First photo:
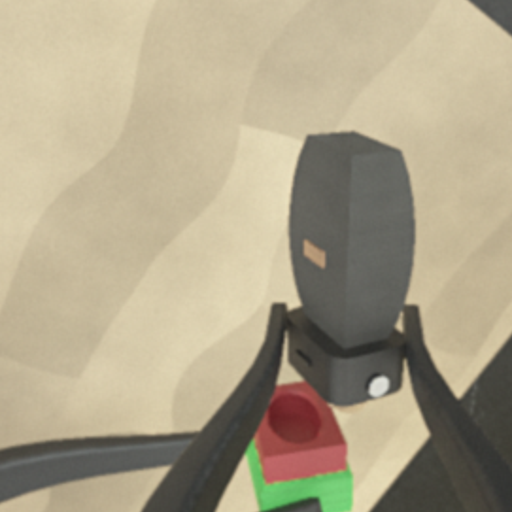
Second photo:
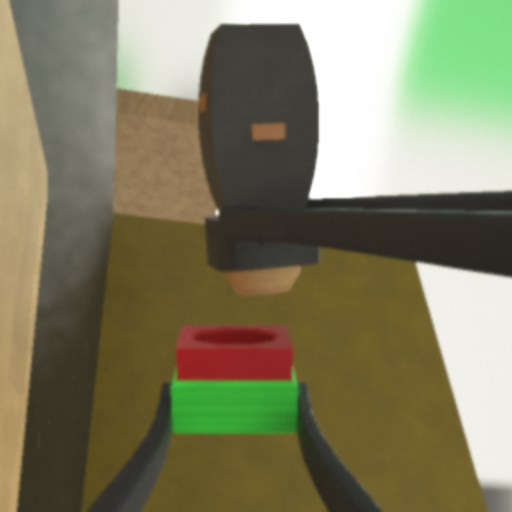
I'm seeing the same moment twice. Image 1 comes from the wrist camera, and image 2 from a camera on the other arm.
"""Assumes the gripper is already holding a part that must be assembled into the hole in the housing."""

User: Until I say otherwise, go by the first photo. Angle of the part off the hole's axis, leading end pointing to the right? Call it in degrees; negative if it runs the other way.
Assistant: -1
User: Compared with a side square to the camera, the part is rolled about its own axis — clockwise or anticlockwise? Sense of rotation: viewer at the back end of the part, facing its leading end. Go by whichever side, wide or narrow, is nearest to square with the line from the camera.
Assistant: Anticlockwise
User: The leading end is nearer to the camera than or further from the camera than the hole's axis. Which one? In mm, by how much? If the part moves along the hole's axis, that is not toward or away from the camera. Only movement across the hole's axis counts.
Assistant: Nearer, 5.4 mm
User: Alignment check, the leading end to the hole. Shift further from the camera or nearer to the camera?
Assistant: Further
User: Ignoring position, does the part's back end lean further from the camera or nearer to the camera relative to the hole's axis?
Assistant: Further
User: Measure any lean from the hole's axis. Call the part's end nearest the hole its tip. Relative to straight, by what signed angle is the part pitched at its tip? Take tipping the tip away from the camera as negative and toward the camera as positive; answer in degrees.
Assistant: +3°
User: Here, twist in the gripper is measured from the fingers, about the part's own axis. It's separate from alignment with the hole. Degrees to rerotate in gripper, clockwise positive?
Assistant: +30°
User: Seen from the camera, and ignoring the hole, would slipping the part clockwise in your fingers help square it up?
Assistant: Yes
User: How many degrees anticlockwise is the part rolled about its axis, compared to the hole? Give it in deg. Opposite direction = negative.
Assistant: +14
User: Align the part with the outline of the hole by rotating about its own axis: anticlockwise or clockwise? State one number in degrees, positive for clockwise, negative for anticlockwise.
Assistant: +14
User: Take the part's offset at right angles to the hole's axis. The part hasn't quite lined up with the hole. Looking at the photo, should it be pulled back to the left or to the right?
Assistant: It should be pulled back to the left.
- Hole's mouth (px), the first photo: [293, 415]
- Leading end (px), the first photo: [342, 397]
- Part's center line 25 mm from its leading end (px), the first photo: [345, 310]
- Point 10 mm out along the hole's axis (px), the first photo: [293, 384]
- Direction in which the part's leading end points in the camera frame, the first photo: [-0.04, 0.88, 0.47]
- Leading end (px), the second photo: [263, 291]
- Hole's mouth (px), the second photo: [234, 335]
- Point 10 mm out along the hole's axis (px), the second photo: [234, 299]
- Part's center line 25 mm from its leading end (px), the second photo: [260, 198]
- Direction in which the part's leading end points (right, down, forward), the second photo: [0.05, 0.93, 0.35]
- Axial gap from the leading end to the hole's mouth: 9.7 mm
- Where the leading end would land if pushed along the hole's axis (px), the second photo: [263, 324]
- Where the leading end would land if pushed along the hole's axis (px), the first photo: [341, 427]
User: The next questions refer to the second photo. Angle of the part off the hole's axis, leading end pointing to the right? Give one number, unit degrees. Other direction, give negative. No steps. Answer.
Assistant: +3
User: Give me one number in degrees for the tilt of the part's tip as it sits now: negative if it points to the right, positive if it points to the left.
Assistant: -3°
